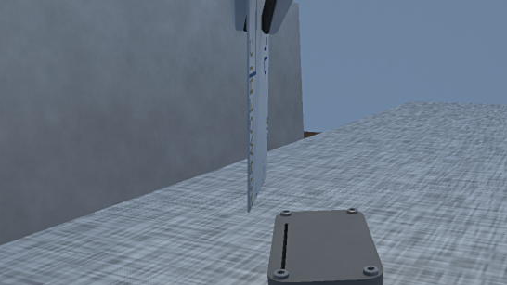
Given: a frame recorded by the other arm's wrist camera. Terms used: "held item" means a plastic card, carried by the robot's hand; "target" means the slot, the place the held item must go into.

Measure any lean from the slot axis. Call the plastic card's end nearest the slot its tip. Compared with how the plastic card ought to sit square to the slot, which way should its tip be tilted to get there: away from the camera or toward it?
Toward it
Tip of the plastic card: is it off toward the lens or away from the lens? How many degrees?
Away from the lens, 2.1°
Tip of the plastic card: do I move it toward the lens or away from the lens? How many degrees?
Toward the lens, 2.1°
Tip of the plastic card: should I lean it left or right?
Right.
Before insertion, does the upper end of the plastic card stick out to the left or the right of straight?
right
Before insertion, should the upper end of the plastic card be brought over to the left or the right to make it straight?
left
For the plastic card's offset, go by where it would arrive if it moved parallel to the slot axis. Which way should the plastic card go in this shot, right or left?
It should go right.
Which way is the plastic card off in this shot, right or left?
It's off to the left.
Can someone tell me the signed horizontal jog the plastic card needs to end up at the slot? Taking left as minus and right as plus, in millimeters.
+10.1 mm
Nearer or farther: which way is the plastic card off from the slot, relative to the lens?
Farther
